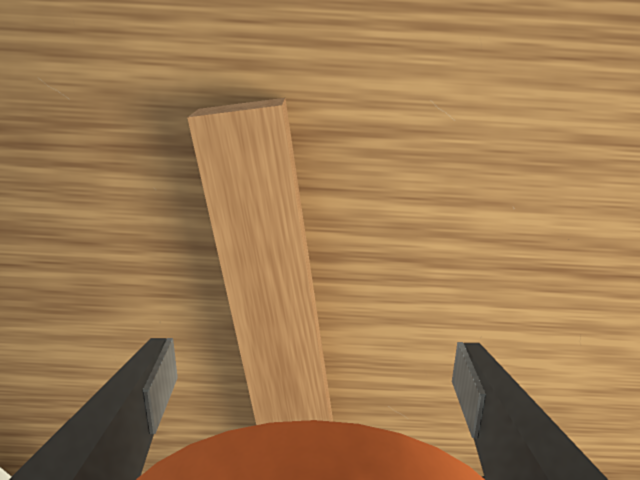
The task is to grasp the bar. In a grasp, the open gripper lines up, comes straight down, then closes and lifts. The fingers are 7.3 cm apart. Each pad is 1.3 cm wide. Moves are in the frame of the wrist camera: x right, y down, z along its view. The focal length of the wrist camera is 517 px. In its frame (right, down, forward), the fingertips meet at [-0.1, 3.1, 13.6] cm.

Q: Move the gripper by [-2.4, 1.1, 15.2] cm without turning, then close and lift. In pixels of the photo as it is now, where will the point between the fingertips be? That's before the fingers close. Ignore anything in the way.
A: [274, 316]

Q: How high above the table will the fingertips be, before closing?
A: 0.5 cm

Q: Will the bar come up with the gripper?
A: Yes

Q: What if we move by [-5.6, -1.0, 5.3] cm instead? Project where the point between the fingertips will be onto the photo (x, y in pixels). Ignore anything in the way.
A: [162, 298]
